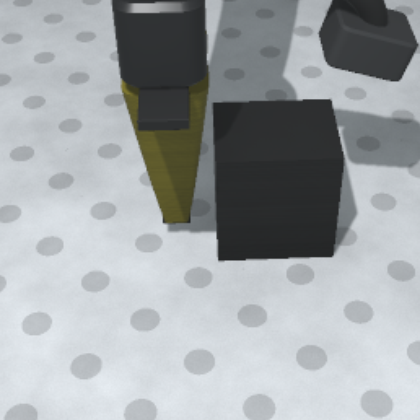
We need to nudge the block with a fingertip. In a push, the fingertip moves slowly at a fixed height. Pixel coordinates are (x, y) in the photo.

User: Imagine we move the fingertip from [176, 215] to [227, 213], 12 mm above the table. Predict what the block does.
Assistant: It slides along with almost no turn.

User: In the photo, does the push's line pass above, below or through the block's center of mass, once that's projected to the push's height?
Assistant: Through it

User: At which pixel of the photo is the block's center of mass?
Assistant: [273, 180]

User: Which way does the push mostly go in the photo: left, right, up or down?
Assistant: right
